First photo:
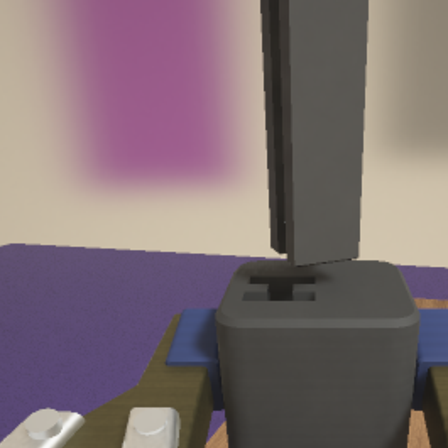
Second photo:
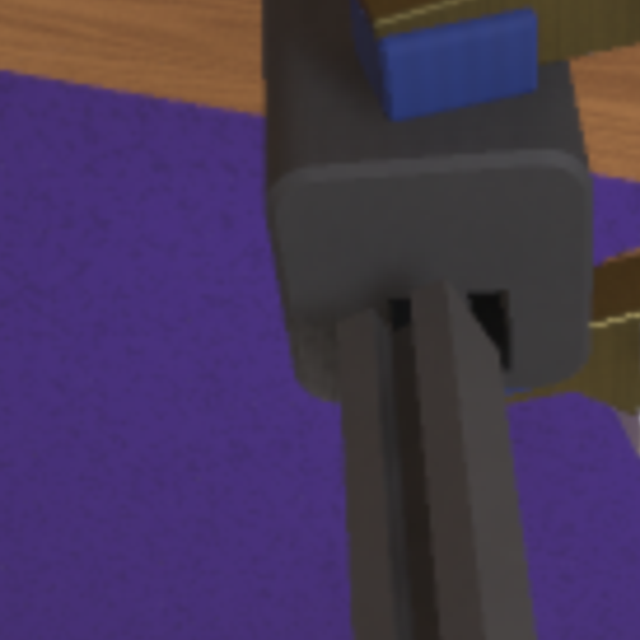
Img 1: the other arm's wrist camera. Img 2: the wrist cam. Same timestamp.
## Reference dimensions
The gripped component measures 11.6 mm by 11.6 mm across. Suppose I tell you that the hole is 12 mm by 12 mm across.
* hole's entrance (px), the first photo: (280, 287)
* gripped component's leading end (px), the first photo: (313, 254)
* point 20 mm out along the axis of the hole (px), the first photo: (276, 165)
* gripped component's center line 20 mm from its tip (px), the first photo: (313, 129)
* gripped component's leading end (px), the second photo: (419, 334)
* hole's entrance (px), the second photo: (452, 336)
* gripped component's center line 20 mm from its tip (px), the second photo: (433, 493)
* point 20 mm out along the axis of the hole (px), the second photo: (468, 488)
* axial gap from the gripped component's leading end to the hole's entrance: 5 mm
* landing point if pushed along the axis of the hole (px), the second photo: (415, 299)
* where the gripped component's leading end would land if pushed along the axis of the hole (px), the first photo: (313, 281)

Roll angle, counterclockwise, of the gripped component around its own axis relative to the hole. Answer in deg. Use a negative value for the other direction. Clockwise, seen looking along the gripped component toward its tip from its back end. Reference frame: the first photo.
24

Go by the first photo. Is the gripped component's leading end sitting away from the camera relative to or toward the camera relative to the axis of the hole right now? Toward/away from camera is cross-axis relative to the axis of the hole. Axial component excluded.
away

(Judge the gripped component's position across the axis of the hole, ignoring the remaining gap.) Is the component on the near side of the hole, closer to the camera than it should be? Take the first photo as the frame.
No

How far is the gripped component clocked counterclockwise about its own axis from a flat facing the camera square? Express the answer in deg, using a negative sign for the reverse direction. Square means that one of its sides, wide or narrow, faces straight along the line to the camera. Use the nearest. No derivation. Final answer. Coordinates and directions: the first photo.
23
